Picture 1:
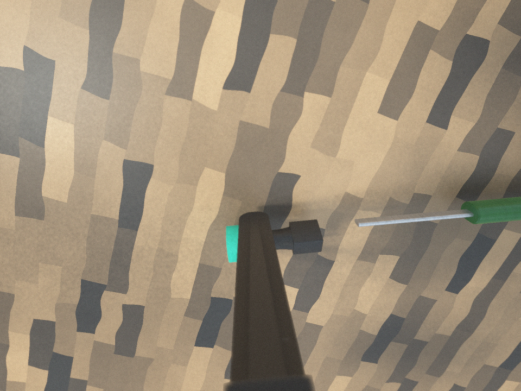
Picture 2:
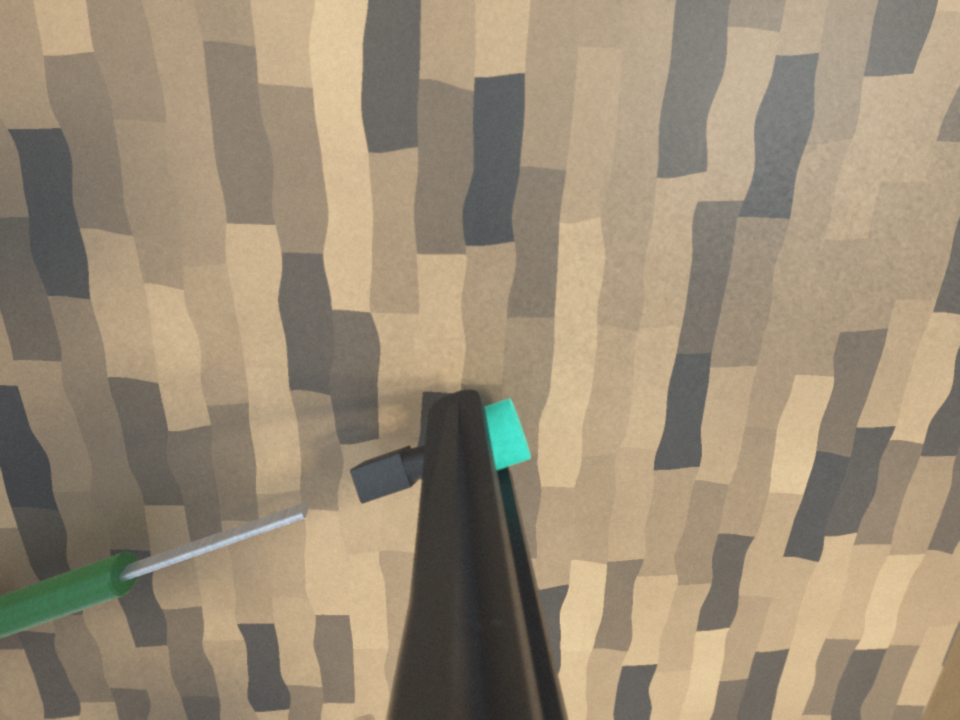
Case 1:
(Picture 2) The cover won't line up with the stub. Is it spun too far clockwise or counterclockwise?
It's spun 23° too far clockwise.
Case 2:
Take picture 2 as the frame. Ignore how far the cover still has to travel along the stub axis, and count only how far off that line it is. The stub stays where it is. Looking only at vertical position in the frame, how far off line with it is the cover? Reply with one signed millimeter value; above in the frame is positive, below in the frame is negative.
+2.1 mm
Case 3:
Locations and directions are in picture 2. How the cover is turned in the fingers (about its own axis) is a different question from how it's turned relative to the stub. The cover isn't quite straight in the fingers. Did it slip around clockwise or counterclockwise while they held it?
It slipped around clockwise, 23 degrees.
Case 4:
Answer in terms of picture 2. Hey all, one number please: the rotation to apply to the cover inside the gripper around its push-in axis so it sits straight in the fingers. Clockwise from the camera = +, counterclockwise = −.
-23°
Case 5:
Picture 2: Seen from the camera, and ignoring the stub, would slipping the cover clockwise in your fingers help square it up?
No
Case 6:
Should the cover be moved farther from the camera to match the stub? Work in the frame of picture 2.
Yes
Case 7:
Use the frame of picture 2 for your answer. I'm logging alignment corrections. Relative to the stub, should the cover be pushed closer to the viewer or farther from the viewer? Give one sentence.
It should be pushed farther from the viewer.
